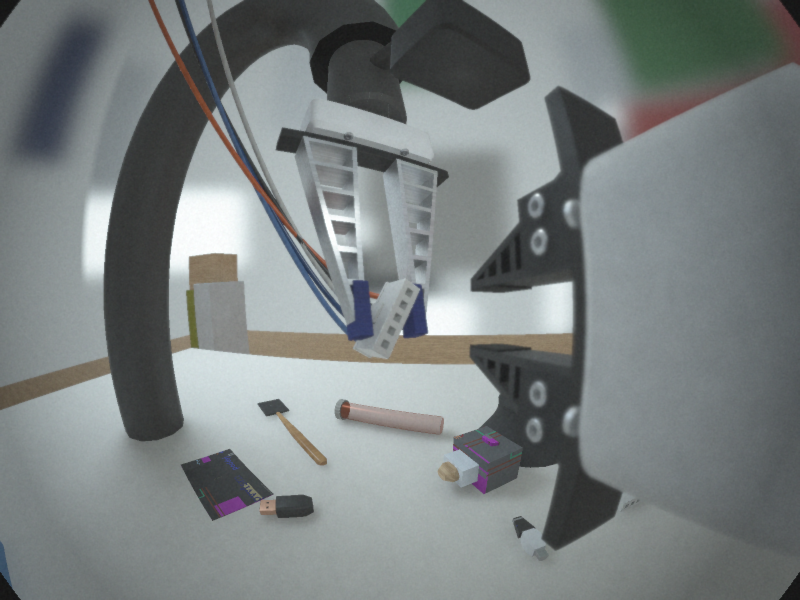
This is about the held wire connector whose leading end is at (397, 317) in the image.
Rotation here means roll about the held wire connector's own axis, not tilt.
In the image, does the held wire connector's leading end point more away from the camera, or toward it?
Toward
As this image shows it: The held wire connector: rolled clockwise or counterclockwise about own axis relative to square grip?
Clockwise
